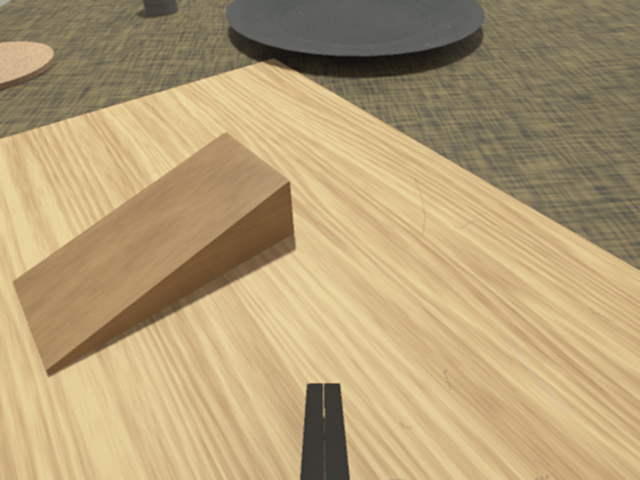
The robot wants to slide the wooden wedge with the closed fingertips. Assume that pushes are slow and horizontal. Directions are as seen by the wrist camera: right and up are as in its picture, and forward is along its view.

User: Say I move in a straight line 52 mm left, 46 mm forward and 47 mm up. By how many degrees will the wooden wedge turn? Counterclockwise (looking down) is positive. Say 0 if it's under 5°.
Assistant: 0

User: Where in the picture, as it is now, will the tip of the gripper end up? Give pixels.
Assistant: (202, 247)

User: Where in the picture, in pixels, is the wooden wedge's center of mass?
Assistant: (187, 226)

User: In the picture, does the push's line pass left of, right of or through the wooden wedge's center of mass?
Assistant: Through it
